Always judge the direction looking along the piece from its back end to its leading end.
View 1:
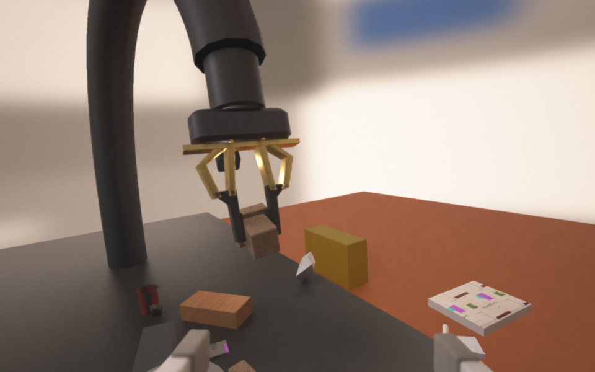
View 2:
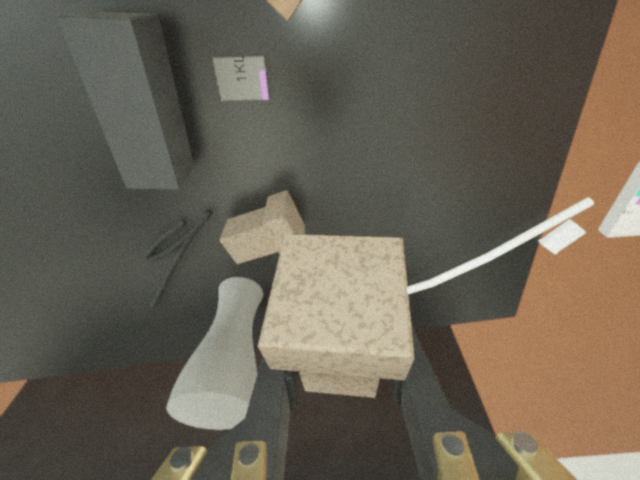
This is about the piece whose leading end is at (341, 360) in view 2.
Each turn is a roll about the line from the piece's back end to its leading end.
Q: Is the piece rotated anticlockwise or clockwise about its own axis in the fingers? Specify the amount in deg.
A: Clockwise, 8°
